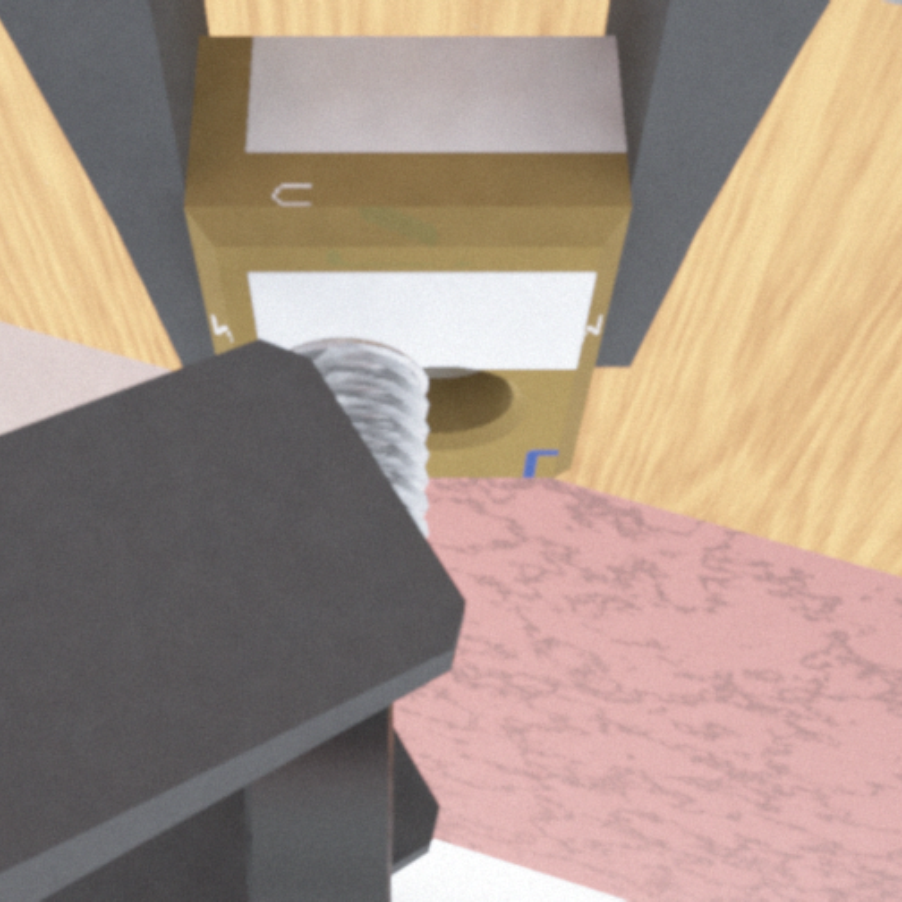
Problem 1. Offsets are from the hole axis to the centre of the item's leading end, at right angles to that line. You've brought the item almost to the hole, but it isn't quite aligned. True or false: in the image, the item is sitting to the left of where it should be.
True
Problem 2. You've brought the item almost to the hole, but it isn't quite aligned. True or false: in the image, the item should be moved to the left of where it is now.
False
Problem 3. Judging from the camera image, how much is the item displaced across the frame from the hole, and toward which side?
6.4 mm toward the left
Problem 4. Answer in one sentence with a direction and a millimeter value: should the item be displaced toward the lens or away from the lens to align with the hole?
It should be displaced 20.1 mm away from the lens.
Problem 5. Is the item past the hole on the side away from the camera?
No
